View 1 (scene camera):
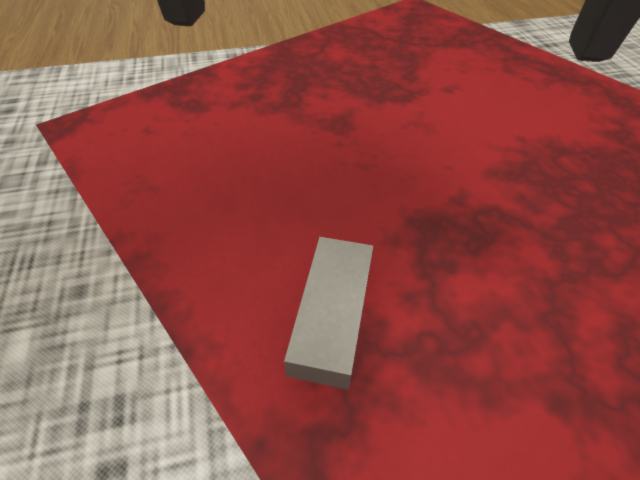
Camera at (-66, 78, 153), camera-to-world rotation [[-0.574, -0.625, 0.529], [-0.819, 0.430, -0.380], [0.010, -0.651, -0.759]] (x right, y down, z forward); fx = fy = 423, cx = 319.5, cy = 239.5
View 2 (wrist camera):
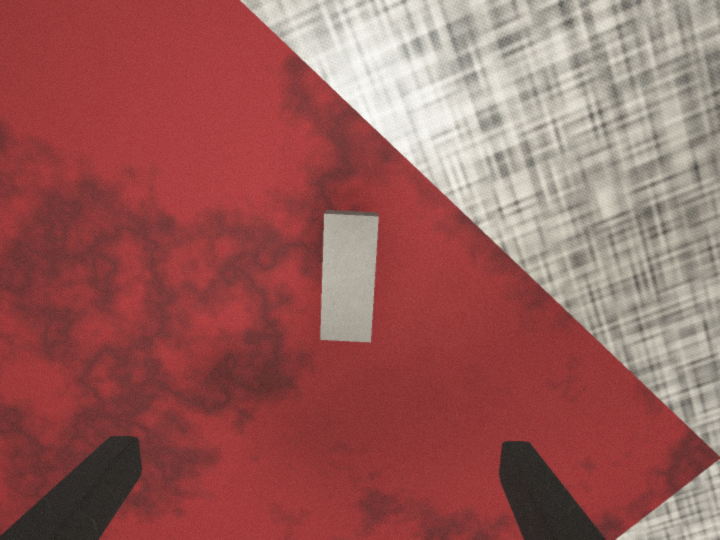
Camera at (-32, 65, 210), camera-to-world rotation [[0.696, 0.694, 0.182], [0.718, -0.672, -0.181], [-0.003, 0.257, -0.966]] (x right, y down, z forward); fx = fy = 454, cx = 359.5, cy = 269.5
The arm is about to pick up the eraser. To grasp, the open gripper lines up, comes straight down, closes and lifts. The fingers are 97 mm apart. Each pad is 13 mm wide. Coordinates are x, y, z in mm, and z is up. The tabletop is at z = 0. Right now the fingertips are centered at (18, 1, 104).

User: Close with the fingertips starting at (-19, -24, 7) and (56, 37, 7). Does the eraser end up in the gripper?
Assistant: Yes
